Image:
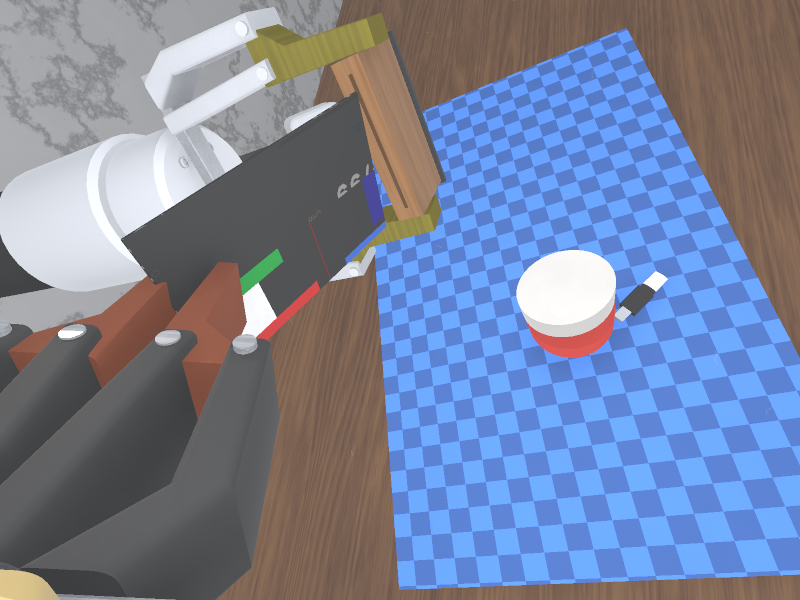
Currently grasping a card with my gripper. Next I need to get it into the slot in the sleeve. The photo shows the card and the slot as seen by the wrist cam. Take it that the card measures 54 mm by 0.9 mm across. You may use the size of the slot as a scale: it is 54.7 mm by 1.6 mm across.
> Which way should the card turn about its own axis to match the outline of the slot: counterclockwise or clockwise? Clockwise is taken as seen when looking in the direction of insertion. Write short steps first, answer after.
Across its tip, its midline runs from (357, 95) to (385, 223)
Matched to the slot, that would run from (341, 97) to (399, 225)
So it's rolled about 17° clockwise
Answer: Counterclockwise
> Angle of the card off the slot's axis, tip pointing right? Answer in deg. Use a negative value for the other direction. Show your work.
Tip at (372, 166)
50 mm back along its center line: (277, 243)
If it were straight, that would be at (315, 234)
The difference has a component of 47.5 px left
At about 3.06 px/mm, that's 47.5 / 3.06 = 15.5 mm
Its rear end leans asin(15.5 / 50) = 18° that way, so its tip points right
Answer: 18
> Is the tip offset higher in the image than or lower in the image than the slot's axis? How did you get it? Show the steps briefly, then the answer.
Tip at (372, 166), slot at (380, 146)
Gap along the axis ≈ 13.9 mm
Pushed straight in, it lands at (384, 152)
Its miss has a component of 5.9 px down in the image
Scale that way ≈ 2.51 px/mm
Offset = 5.9 / 2.51 = 2.4 mm
Answer: Lower
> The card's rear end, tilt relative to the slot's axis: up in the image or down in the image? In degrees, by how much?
Down, 9 degrees
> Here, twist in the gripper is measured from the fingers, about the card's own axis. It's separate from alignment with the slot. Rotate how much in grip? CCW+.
-14°
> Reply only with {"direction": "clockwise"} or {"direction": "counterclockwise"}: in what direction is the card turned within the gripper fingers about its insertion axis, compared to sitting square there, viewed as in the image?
{"direction": "counterclockwise"}
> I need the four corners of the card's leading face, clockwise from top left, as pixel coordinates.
(356, 95), (358, 95), (386, 223), (384, 222)
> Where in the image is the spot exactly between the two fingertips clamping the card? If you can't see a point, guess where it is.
(208, 292)
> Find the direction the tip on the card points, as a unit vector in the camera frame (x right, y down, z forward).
[0.56, -0.64, 0.52]
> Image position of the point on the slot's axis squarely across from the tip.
(368, 159)
